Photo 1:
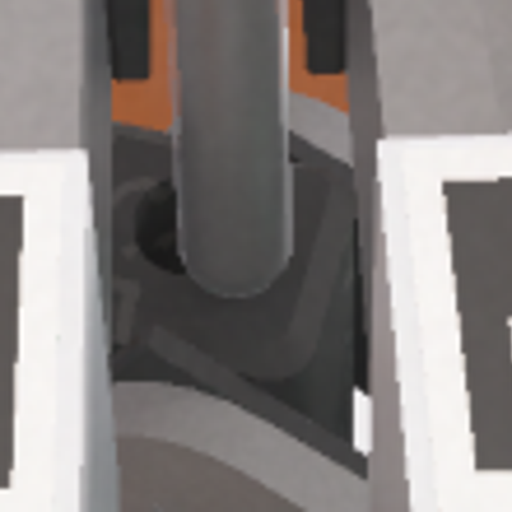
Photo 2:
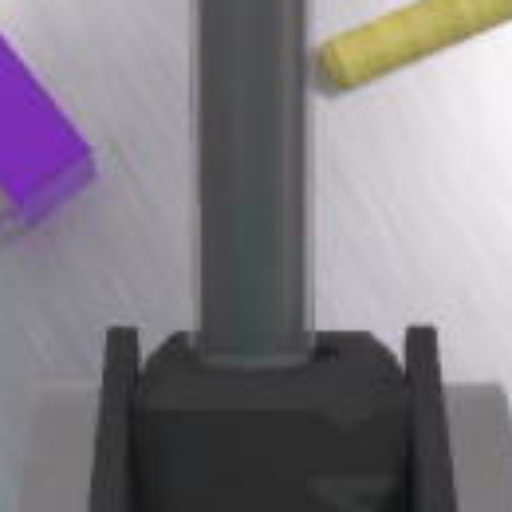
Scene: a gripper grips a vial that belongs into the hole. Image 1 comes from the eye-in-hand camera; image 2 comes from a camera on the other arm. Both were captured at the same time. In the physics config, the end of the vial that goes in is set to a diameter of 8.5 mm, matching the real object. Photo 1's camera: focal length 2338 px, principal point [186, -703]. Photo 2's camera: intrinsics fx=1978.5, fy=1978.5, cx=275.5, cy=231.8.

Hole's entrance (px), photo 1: [190, 223]
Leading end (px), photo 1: [235, 253]
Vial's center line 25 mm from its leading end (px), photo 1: [227, 26]
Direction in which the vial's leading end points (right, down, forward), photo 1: [0.03, 0.85, 0.52]
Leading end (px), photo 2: [253, 359]
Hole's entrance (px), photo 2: [277, 352]
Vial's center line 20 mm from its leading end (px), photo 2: [251, 69]
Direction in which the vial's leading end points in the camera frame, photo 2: [0.01, 0.99, 0.11]
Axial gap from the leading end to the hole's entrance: 0 mm
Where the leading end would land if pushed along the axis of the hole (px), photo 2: [253, 361]
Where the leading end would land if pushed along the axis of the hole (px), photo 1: [235, 254]
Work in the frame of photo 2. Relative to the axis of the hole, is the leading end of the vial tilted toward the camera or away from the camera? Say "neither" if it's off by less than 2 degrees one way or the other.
neither
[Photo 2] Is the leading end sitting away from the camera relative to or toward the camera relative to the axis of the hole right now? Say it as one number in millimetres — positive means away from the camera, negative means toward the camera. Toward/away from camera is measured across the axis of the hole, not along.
-4
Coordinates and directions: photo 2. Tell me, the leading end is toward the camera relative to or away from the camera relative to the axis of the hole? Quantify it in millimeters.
Toward, 4 mm
